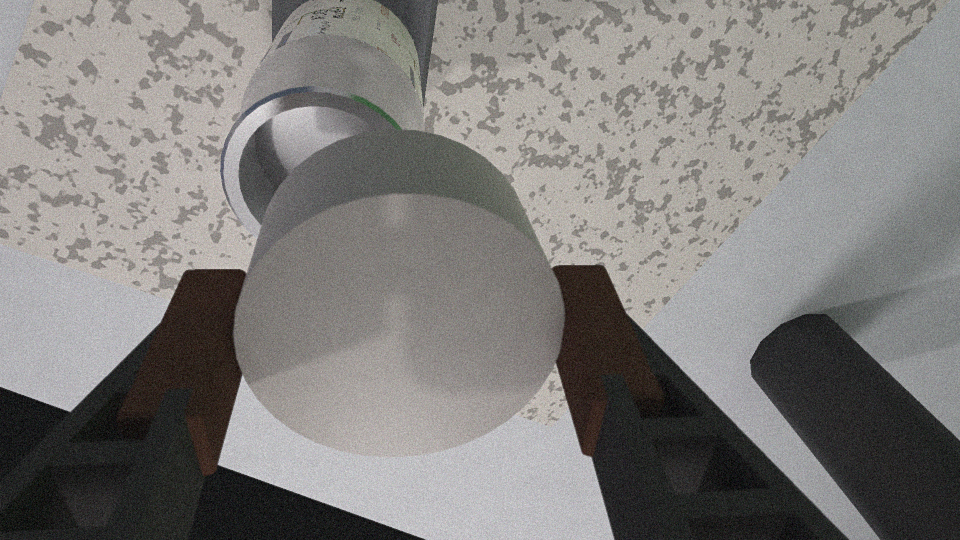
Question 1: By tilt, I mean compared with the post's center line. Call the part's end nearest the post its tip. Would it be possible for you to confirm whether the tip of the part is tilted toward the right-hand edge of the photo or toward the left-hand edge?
It is tilted toward the left-hand edge.

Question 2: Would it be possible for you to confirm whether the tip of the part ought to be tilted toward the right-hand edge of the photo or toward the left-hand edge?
It ought to be tilted toward the right-hand edge.

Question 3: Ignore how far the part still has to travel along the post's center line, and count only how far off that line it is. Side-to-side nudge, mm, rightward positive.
-16 mm

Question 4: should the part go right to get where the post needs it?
no

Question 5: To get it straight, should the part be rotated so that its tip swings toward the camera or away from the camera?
Toward the camera
